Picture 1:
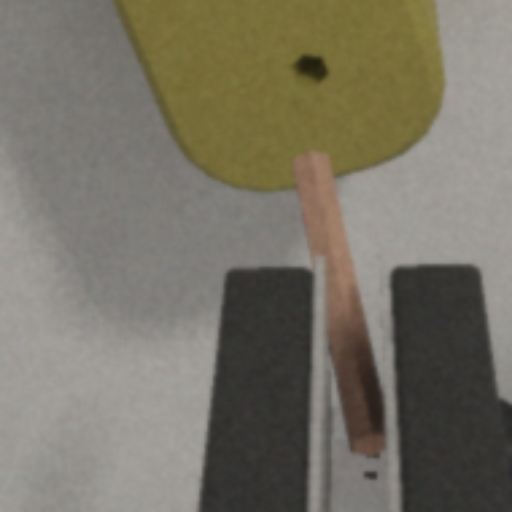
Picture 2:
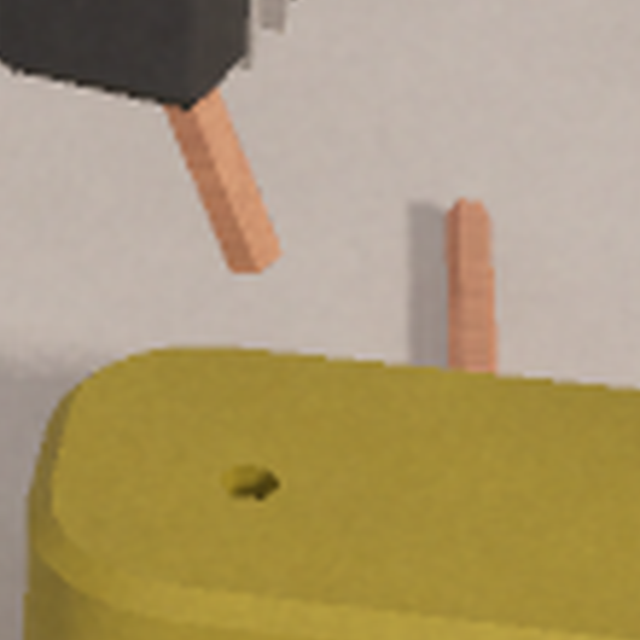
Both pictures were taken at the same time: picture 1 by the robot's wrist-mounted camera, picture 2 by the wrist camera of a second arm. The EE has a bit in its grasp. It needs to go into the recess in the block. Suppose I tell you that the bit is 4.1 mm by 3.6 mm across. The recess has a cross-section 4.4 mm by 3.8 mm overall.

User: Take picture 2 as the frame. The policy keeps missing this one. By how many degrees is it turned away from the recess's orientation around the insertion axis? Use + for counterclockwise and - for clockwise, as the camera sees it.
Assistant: -16°

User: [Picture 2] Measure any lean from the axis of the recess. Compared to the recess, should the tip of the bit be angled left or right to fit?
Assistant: Left.
